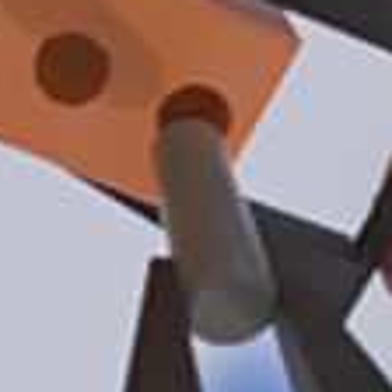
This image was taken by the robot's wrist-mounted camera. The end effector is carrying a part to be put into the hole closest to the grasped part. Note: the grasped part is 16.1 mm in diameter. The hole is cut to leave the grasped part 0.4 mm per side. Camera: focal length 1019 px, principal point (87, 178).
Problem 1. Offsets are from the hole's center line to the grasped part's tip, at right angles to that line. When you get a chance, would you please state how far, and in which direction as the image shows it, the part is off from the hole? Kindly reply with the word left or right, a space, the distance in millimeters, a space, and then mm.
left 3.1 mm
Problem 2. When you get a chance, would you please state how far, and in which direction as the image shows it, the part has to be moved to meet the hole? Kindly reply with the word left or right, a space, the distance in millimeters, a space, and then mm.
right 3.1 mm
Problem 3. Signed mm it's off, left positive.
3.1 mm
